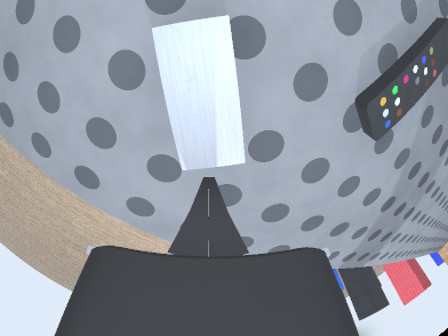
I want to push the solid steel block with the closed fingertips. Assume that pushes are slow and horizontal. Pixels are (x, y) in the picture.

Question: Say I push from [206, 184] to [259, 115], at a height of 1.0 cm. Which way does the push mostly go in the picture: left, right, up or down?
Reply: up

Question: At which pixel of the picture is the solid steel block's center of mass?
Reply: [203, 96]

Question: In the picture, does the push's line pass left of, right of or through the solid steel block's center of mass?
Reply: Right of it

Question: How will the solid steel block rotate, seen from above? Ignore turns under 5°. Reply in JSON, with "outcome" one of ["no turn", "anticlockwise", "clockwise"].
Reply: {"outcome": "anticlockwise"}
